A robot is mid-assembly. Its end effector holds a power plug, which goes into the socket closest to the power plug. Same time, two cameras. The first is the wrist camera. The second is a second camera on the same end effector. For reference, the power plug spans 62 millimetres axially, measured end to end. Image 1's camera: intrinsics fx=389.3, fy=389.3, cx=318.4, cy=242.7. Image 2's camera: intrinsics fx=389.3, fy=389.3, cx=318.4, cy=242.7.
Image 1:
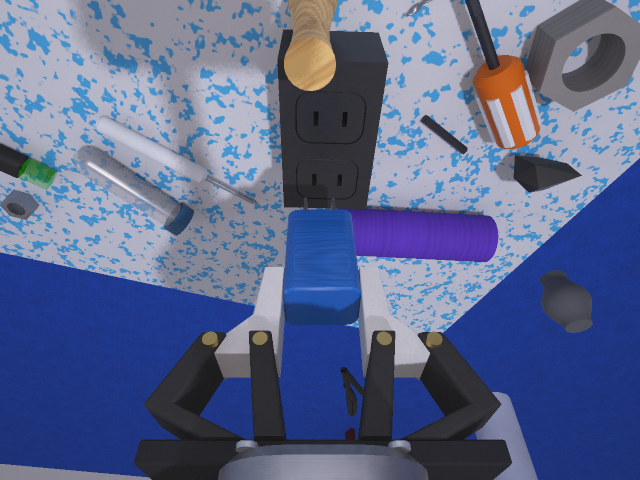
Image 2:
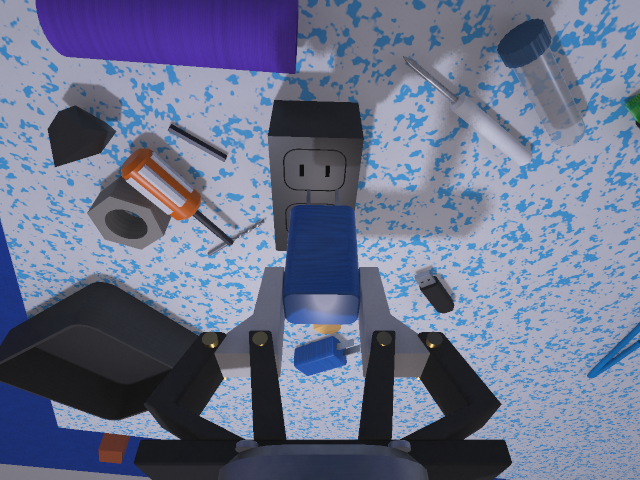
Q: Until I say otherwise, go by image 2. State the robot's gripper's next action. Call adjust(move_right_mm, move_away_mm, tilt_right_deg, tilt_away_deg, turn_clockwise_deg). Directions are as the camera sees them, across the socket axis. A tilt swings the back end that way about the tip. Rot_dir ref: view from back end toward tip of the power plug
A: adjust(-3.8, -0.2, 1, -3, 2)

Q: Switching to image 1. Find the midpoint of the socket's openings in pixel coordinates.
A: (326, 180)

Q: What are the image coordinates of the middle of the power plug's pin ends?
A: (319, 202)

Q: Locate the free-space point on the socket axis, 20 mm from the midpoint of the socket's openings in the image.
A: (327, 206)

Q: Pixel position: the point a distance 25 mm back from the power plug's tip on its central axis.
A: (320, 238)

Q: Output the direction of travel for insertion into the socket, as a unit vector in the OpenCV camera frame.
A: [0.00, -0.71, 0.70]

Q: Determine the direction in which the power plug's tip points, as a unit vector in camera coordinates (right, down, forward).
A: [-0.01, -0.68, 0.73]

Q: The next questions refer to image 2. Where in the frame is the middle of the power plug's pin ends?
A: (322, 193)

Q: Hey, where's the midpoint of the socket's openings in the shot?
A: (314, 171)

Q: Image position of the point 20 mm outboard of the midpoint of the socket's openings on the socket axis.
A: (314, 196)

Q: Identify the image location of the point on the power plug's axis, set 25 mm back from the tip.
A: (322, 233)

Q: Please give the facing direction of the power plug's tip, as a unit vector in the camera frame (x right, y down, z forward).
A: [0.01, -0.75, 0.66]

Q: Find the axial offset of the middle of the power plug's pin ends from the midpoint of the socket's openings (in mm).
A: 17.6 mm

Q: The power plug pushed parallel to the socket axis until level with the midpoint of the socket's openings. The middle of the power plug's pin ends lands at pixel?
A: (322, 171)

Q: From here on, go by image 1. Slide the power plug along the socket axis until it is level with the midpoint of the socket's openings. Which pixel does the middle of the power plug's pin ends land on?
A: (319, 179)

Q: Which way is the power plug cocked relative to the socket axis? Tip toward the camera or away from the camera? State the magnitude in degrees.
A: Away, 3°

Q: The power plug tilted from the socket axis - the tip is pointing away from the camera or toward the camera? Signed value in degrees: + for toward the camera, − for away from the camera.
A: -3
